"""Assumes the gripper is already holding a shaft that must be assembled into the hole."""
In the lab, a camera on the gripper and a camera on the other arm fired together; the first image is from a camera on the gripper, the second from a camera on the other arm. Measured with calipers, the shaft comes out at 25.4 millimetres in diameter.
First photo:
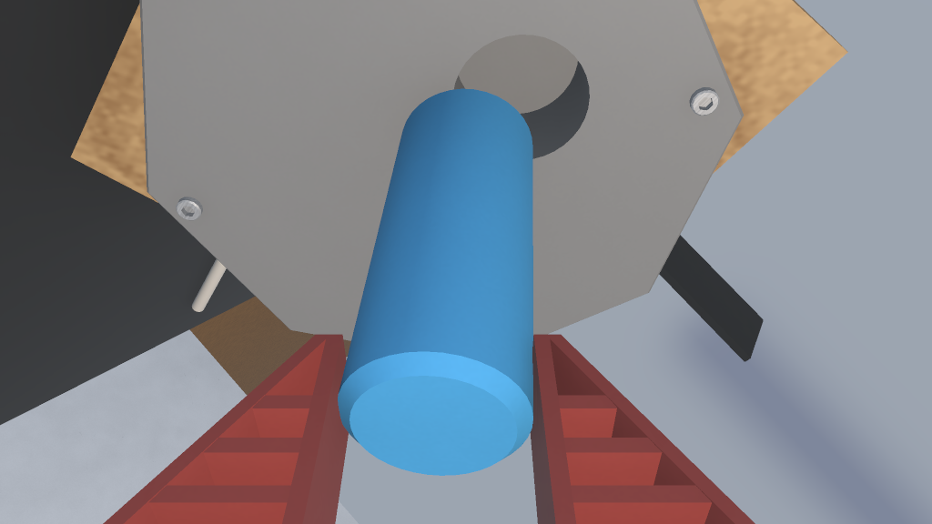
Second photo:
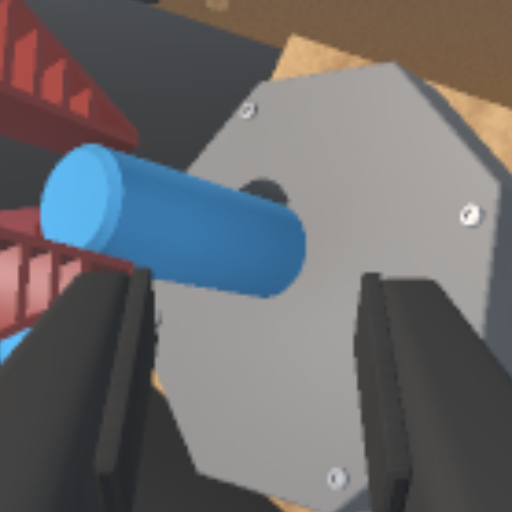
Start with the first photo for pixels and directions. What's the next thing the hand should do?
Swing the shaft's rear end 3° right and 3° toward the camera, pivoting on its tip. Move the shaft 0.0105 m right and 0.0073 m toward the camera. Then guide it straight in.
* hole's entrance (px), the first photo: [520, 101]
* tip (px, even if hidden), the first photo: [467, 142]
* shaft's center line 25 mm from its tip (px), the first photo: [457, 223]
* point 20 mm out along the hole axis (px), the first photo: [526, 154]
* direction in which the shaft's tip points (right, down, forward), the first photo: [0.07, -0.67, 0.74]
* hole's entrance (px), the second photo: [254, 223]
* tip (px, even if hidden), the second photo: [272, 251]
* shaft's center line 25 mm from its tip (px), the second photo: [209, 236]
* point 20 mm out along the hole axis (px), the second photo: [203, 207]
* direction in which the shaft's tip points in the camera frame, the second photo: [0.62, 0.16, 0.77]
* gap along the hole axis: 0.0021 m
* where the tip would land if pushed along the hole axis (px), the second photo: [277, 252]
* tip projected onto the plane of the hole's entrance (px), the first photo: [467, 137]
